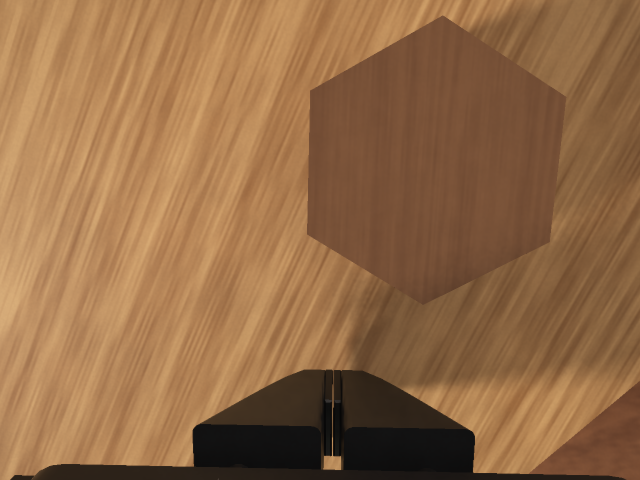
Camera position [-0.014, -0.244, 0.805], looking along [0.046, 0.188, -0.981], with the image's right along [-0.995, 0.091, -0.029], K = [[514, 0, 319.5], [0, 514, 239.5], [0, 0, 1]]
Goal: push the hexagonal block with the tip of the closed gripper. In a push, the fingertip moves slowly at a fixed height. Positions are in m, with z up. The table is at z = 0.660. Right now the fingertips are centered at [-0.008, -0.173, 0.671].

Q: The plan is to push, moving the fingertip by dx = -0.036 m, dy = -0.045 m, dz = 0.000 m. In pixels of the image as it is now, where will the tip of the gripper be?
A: [452, 228]

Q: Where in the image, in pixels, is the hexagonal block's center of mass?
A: [416, 163]

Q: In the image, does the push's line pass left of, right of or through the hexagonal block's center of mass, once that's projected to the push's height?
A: Right of it

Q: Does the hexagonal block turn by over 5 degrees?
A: Yes
